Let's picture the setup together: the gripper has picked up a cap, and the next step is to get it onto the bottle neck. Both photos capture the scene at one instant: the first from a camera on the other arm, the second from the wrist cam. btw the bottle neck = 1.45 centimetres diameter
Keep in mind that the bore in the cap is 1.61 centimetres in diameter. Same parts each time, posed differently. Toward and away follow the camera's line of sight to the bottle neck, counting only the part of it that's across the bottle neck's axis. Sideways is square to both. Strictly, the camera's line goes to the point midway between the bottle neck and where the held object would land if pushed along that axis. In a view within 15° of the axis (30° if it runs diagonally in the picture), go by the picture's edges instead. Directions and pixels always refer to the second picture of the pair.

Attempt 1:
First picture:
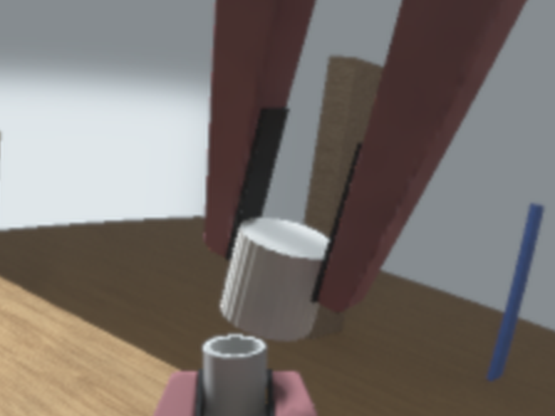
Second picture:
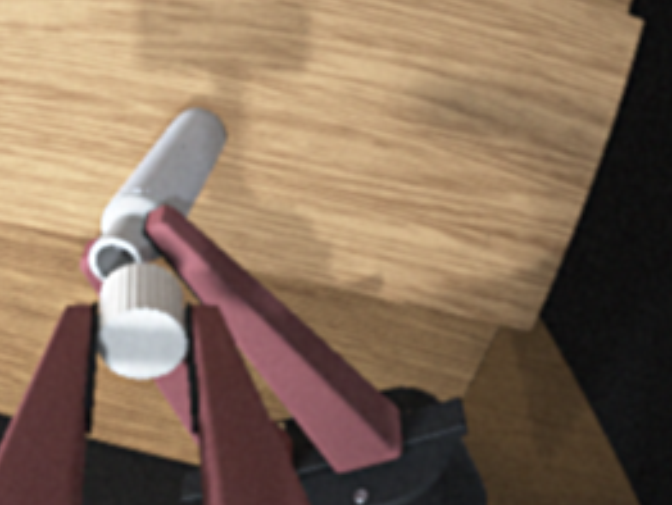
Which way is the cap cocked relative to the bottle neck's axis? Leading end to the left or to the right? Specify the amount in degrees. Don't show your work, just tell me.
15 degrees left

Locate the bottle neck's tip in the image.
[115, 264]

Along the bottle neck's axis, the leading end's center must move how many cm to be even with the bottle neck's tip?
0.95 cm

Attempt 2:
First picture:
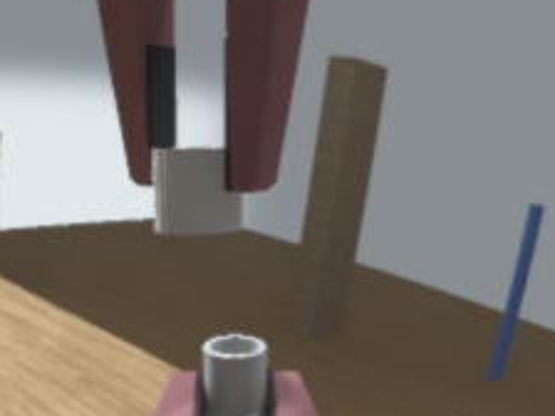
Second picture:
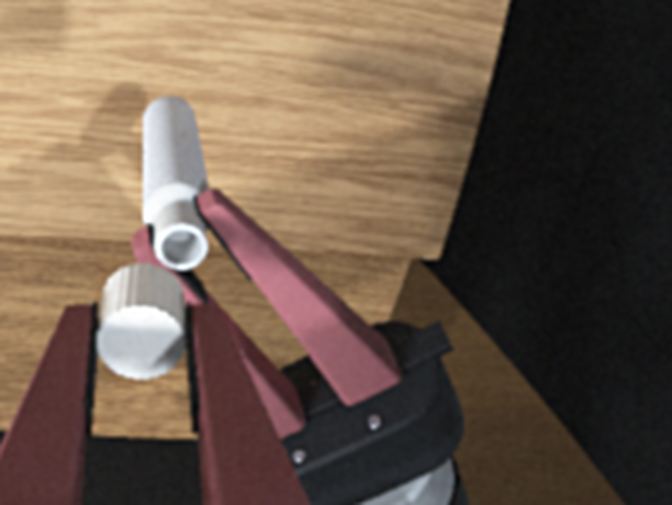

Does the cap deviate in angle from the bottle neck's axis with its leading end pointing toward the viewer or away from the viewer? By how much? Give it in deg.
2 degrees away

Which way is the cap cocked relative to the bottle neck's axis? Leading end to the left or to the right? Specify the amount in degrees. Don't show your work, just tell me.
2 degrees right

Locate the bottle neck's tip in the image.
[181, 247]

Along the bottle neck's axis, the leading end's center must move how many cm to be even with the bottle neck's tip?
2.62 cm

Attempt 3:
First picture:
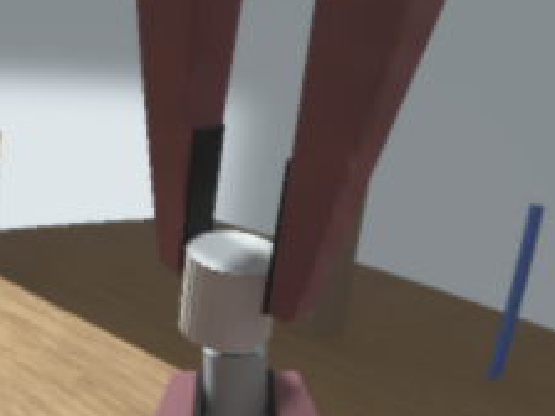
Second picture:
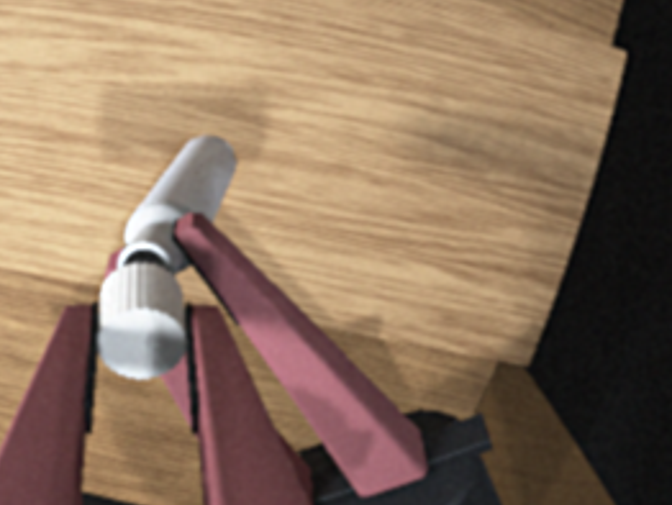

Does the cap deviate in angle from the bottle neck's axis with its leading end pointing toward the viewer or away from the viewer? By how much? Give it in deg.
1 degree toward

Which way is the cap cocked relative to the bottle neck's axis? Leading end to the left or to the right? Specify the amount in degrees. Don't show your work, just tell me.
16 degrees left

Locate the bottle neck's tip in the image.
[145, 269]

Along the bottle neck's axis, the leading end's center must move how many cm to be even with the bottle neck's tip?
0.60 cm

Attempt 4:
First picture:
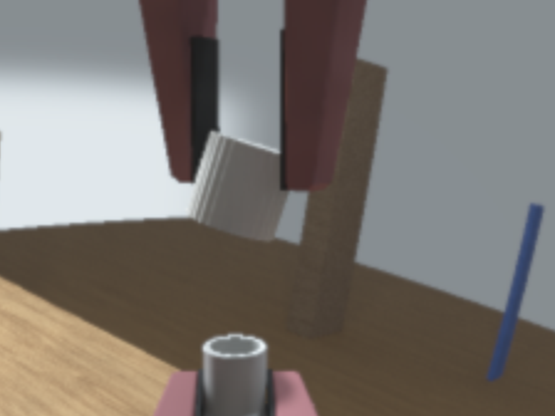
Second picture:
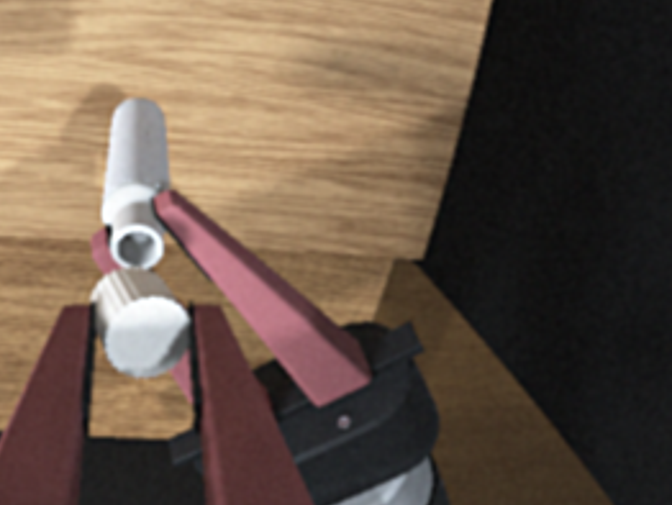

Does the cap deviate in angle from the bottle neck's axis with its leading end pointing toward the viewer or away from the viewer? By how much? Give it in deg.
11 degrees away

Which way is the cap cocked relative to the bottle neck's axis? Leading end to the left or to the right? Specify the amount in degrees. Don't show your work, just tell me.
14 degrees left

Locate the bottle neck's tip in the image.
[137, 248]

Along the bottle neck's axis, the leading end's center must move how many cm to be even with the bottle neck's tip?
2.78 cm

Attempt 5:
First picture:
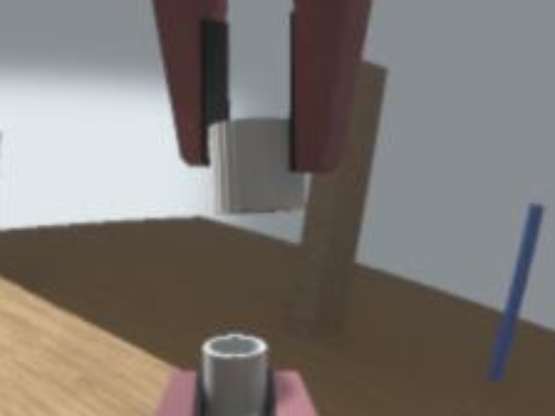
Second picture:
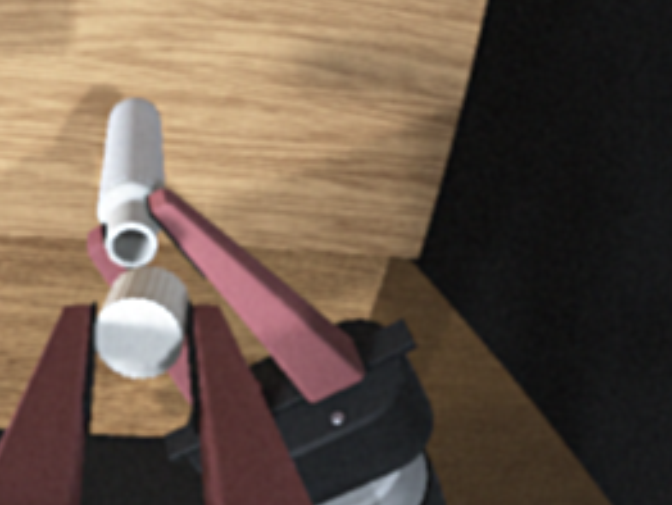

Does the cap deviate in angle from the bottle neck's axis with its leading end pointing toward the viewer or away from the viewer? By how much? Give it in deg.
9 degrees away

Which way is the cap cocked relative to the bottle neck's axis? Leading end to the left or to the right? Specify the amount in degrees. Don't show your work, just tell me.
9 degrees right

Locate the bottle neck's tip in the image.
[131, 246]

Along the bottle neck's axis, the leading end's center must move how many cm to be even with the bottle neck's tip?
3.14 cm

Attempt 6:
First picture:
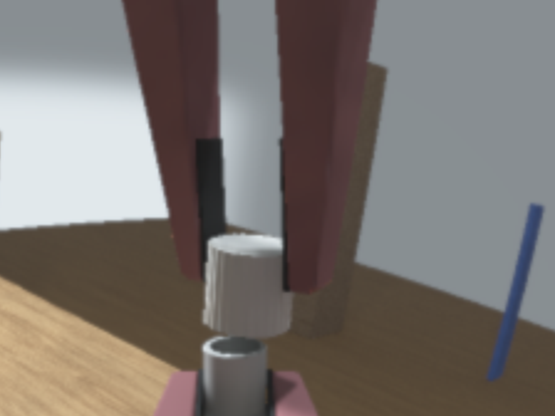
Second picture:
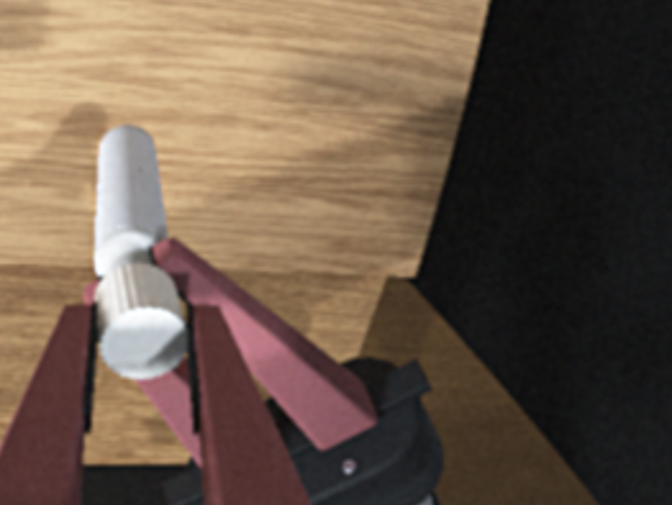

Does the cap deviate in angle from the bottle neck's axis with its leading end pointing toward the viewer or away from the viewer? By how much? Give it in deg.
0 degrees

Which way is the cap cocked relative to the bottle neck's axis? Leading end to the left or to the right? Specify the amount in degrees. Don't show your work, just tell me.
5 degrees left

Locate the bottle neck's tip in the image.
[135, 305]

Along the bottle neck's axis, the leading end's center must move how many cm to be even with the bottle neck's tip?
0.42 cm
